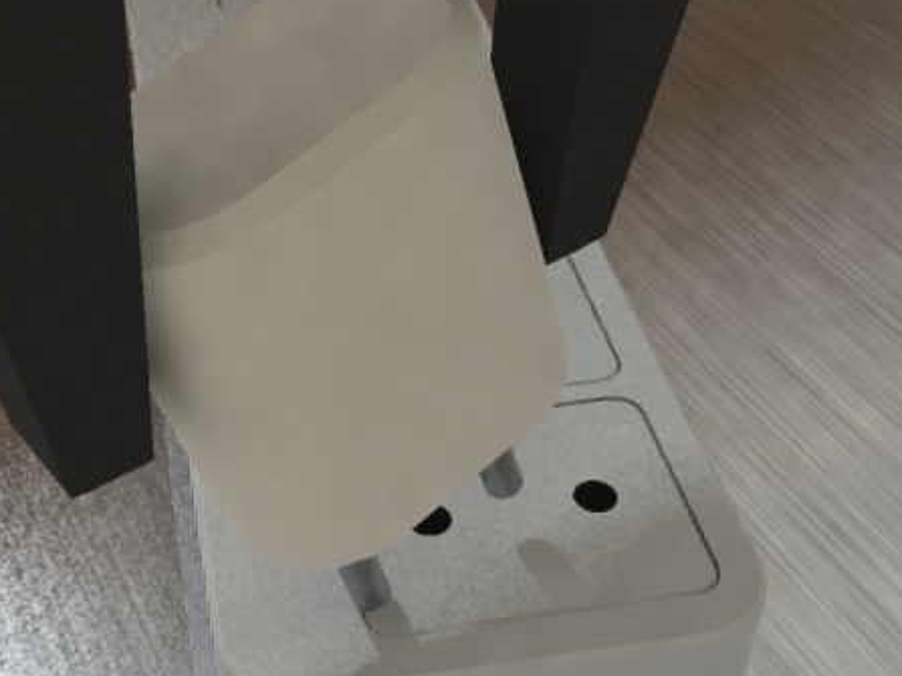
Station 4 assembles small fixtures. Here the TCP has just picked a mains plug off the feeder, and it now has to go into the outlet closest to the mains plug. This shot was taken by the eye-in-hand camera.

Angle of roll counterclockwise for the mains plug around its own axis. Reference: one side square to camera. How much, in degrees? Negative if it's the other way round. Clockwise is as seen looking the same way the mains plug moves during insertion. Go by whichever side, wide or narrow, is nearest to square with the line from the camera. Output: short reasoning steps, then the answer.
Across its bottom, its midline runs from (358, 608) to (518, 474)
Square to the camera, that would run from (339, 580) to (540, 500)
So it's rolled about 23° counterclockwise
So: 23
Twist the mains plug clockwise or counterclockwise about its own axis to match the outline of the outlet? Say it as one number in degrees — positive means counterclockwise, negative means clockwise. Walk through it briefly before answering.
Across its bottom, its midline runs from (358, 608) to (518, 474)
Matched to the outlet, that would run from (337, 573) to (543, 506)
So it's rolled about 27° counterclockwise
So: -27
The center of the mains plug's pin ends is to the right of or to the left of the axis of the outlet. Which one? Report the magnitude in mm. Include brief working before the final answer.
Bottom at (439, 540), outlet at (512, 507)
Gap along the axis ≈ 3.0 mm
Pushed straight in, it lands at (438, 558)
Its miss has a component of 70.6 px left
Scale that way ≈ 9.15 px/mm
Offset = 70.6 / 9.15 = 7.7 mm
So: Left, 7.7 mm
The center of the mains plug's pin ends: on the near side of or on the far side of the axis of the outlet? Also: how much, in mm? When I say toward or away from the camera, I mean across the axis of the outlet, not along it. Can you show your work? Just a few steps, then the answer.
Bottom at (439, 540), outlet at (512, 507)
Gap along the axis ≈ 3.0 mm
Pushed straight in, it lands at (438, 558)
Its miss has a component of 56.5 px to the near side
Scale that way ≈ 6.8 px/mm
Offset = 56.5 / 6.8 = 8.3 mm
So: Near side, 8.3 mm
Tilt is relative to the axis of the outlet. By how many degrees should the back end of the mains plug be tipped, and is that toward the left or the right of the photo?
15°, toward the right.
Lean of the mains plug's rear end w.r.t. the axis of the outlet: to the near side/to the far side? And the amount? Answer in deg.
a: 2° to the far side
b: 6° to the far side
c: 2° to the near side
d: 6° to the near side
d
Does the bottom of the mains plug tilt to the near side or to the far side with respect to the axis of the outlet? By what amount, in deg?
Far side, 6°
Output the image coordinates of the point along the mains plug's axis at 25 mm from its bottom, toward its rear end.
(377, 388)
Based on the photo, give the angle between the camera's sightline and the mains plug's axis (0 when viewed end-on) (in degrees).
39°
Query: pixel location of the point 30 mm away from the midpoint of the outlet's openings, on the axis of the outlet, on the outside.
(530, 301)
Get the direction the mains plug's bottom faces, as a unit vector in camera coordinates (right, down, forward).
[0.32, 0.67, 0.67]
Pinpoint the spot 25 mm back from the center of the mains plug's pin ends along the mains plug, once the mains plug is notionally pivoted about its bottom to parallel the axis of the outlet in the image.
(445, 367)
